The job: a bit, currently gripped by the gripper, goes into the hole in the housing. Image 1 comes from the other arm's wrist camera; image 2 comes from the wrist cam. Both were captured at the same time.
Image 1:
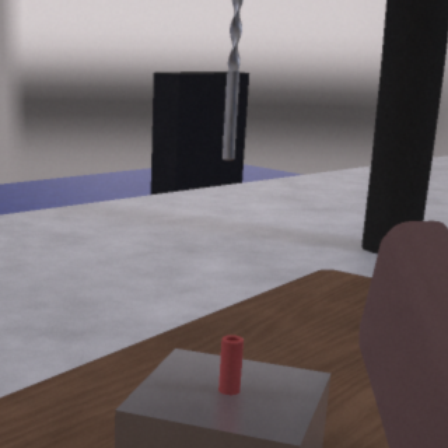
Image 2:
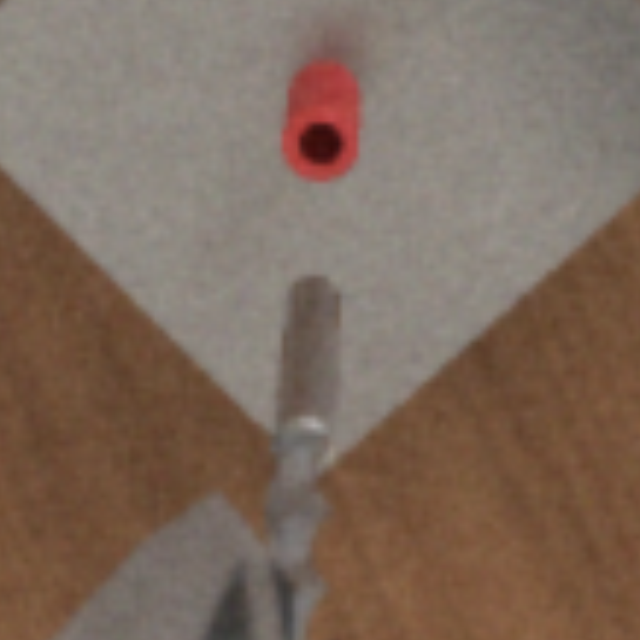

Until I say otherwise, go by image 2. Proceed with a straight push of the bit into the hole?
No. Move the bit 0.8 mm left and 6.1 mm down in the image. Then slide it straight in.
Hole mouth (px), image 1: (232, 338)
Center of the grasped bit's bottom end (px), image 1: (228, 159)
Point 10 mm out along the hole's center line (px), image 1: (234, 313)
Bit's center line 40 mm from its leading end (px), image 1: (235, 34)
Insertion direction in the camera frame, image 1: [-0.02, 0.94, 0.35]
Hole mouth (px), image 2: (320, 144)
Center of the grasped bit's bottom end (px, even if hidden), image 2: (313, 298)
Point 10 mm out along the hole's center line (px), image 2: (318, 171)
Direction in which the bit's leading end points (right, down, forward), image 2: [0.04, -0.21, 0.98]
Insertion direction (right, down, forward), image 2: [0.04, -0.21, 0.98]
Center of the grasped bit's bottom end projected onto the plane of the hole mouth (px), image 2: (328, 89)
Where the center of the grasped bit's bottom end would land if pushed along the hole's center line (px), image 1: (217, 340)
